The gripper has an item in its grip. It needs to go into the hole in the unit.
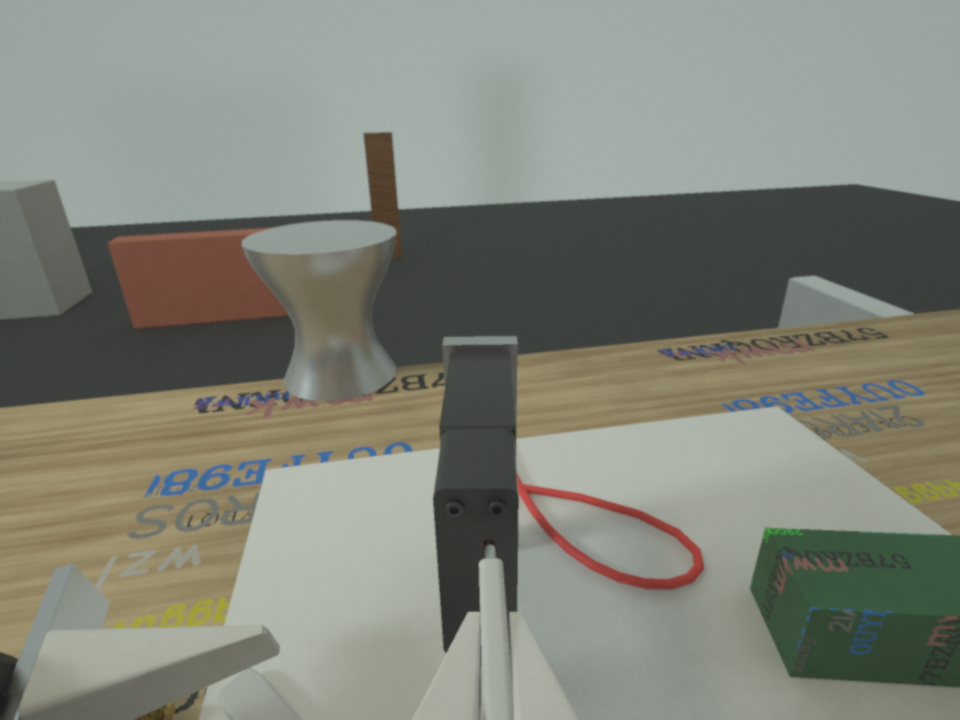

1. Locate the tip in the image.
[489, 557]
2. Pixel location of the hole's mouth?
[489, 552]
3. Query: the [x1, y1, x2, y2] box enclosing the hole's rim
[482, 539, 495, 565]
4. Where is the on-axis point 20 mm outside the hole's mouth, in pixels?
[489, 619]
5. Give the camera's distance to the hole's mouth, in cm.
14.9 cm
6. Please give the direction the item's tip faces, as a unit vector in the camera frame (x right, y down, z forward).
[-0.02, -0.42, 0.91]
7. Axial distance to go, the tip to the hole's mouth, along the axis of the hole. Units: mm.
9.0 mm
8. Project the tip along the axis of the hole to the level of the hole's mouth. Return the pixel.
[489, 530]
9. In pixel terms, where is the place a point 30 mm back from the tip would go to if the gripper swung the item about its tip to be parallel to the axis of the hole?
[490, 679]
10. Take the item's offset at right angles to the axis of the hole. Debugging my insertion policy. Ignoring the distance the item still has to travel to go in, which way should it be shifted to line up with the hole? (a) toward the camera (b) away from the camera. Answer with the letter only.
b
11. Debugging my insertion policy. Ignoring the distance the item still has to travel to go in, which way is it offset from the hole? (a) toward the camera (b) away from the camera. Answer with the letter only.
a
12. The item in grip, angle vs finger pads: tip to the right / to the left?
Left
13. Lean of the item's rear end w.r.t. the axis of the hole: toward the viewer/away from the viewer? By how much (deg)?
0°
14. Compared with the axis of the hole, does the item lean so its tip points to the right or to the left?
Left
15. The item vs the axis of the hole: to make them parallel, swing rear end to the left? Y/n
Yes
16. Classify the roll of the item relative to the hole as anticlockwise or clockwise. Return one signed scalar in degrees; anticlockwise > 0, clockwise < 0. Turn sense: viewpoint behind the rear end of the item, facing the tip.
0
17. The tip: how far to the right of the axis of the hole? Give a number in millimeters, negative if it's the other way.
0.2
